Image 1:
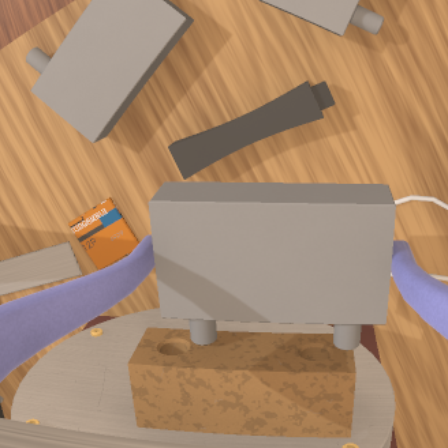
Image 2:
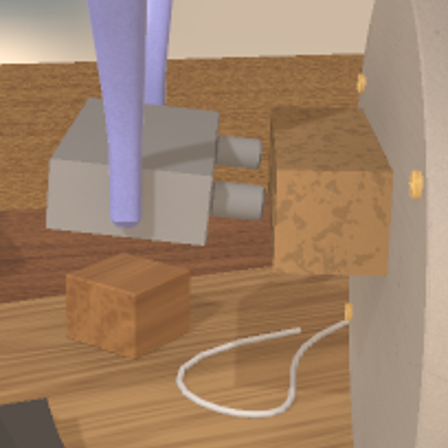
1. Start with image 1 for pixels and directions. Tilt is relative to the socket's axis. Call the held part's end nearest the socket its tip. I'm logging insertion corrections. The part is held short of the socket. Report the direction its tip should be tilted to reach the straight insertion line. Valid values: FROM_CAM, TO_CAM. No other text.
TO_CAM

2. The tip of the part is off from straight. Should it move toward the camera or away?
toward

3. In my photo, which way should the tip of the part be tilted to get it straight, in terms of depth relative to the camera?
Toward the camera

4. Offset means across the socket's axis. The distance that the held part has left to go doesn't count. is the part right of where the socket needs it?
yes

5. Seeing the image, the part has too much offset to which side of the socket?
The right

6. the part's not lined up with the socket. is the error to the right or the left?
to the right

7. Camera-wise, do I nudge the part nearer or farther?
nearer

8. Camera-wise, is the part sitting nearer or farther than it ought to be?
farther
